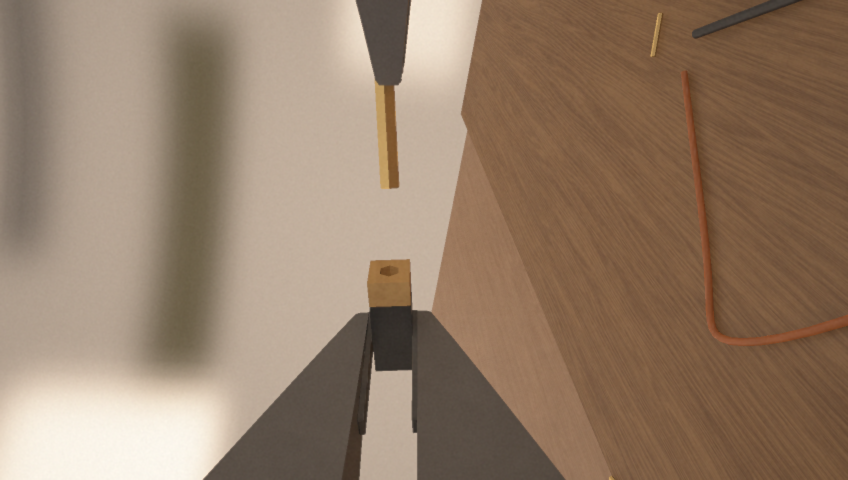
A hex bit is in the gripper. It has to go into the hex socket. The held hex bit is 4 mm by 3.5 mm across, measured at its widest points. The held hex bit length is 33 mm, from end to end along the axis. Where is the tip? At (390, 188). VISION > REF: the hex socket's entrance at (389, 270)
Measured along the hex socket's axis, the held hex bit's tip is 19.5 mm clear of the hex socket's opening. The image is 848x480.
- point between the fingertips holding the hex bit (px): (391, 77)
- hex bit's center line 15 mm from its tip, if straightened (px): (385, 110)
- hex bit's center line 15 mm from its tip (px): (385, 108)

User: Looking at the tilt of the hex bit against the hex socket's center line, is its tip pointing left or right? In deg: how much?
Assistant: left, 1°

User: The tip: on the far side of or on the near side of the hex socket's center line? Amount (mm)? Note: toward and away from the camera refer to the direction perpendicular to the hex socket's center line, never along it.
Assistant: near side, 1.6 mm

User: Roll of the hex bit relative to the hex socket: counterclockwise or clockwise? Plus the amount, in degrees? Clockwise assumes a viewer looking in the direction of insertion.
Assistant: clockwise, 1°

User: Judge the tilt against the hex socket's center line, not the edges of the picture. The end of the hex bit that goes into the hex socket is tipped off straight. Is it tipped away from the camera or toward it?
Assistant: toward
